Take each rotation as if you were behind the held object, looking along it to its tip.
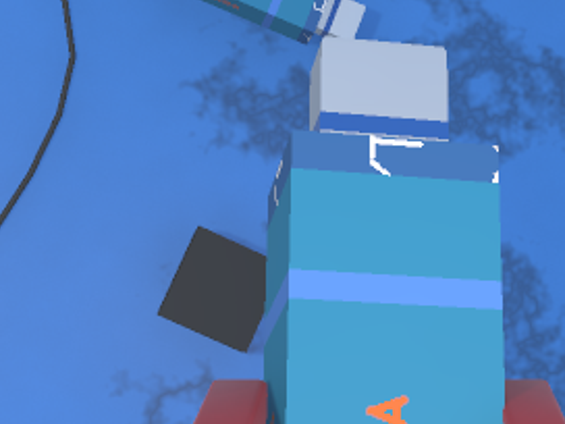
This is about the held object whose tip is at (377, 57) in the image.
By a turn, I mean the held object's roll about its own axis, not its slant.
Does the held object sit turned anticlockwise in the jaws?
no
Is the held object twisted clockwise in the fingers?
yes
